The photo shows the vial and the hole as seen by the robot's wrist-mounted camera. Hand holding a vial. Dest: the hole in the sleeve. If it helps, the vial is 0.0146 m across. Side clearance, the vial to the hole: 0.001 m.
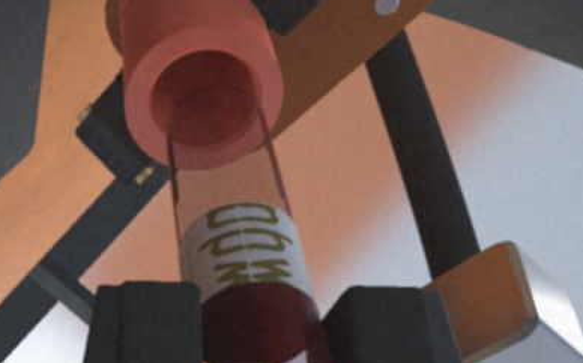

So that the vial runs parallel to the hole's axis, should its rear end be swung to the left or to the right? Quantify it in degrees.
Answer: 0.0 degrees
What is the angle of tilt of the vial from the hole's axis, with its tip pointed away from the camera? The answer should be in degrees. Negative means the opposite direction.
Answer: 0.0
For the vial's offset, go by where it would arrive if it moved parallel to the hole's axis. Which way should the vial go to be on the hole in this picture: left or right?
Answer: left
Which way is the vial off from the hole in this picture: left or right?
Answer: right
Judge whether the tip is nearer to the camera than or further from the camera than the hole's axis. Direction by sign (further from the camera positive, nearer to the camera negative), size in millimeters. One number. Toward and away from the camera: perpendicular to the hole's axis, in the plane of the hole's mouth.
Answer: -1.4
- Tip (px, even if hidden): (214, 128)
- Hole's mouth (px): (203, 103)
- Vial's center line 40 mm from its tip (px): (251, 322)
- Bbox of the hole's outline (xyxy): [150, 52, 256, 149]
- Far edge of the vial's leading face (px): (221, 165)
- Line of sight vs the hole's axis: 30.7 degrees
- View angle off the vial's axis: 32.4 degrees
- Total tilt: 0.0 degrees
